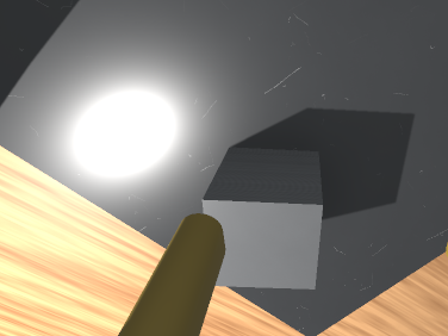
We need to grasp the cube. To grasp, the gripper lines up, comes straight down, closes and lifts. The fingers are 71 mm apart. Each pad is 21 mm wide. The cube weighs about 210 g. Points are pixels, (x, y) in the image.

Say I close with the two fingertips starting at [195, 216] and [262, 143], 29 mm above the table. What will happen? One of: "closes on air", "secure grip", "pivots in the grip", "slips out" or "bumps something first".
slips out
